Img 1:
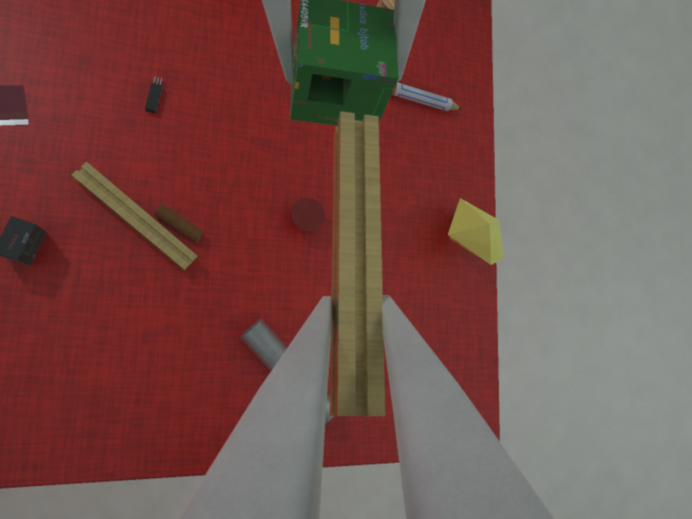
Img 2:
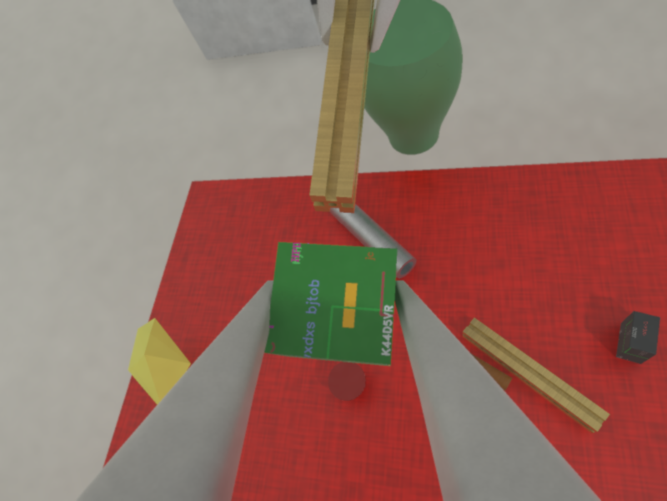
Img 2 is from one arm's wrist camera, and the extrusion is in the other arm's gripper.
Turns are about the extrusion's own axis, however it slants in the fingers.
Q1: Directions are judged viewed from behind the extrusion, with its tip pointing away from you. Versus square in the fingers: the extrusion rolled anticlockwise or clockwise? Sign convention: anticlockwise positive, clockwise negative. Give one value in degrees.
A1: -12.6
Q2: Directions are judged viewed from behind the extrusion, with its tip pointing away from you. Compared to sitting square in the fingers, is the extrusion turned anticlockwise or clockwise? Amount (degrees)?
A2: 12.6 deg clockwise
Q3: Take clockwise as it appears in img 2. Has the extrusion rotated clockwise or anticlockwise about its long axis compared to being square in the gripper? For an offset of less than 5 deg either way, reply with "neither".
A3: anticlockwise
